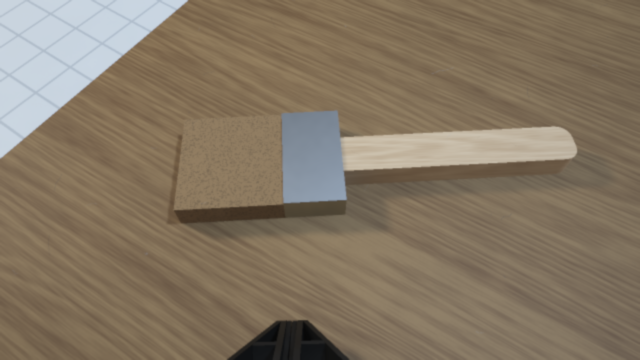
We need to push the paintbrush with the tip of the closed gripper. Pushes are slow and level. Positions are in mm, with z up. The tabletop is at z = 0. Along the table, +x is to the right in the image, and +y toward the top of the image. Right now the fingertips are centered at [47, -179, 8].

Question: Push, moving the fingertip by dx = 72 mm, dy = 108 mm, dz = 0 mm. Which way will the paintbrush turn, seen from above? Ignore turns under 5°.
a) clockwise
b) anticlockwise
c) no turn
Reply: b

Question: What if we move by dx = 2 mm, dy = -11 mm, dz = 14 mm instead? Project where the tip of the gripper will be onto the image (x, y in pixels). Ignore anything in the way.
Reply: [293, 359]

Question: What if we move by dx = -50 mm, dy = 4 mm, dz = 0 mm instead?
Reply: [156, 324]

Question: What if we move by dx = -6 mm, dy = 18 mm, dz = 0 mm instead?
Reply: [277, 287]

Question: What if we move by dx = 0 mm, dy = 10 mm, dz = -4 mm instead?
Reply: [294, 310]
